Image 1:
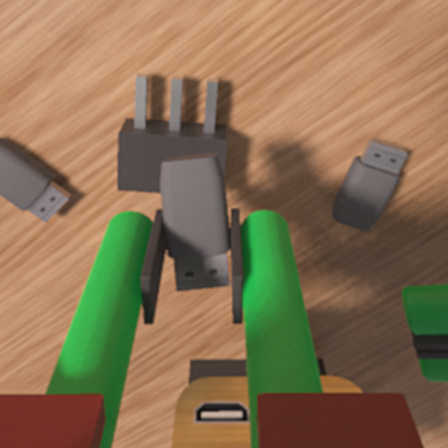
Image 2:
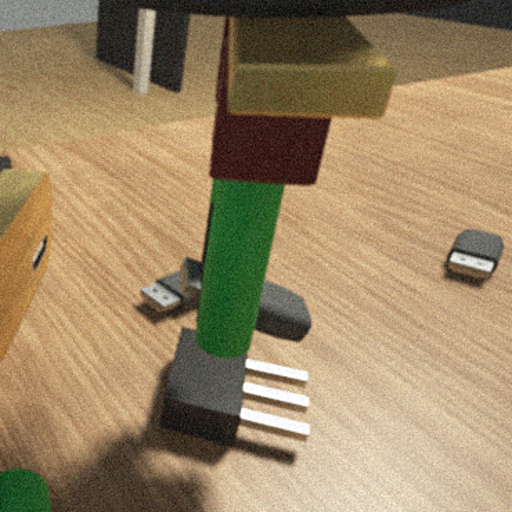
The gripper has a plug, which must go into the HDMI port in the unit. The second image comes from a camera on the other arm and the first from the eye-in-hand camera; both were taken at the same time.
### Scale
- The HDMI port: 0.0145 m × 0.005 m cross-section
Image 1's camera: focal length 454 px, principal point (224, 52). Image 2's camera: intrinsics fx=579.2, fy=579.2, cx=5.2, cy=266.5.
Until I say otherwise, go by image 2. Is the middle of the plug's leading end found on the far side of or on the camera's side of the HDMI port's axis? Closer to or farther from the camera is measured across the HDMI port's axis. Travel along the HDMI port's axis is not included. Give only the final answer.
Far side

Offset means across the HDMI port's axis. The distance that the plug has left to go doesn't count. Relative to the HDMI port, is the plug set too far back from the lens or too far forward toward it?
Too far back from the lens, 6 mm.

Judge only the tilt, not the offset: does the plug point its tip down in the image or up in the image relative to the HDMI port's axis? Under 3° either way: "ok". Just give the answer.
Up

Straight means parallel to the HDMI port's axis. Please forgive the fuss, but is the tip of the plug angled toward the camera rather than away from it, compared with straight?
Yes

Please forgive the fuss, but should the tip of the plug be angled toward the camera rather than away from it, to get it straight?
No
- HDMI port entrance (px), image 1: (221, 412)
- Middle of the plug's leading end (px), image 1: (203, 285)
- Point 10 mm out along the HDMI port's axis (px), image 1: (221, 384)
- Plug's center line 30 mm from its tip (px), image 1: (191, 171)
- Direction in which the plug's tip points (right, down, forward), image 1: [0.11, 0.99, -0.06]
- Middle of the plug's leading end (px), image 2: (183, 275)
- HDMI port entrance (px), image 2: (40, 253)
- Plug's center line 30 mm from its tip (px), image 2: (286, 314)
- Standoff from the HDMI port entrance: 39 mm
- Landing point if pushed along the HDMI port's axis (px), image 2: (44, 257)
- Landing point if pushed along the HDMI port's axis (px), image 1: (205, 397)

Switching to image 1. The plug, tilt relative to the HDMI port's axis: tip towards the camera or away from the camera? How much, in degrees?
Towards, 19°

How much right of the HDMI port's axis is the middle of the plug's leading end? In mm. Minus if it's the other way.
-4

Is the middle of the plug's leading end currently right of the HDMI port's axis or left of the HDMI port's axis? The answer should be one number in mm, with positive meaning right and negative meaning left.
-4
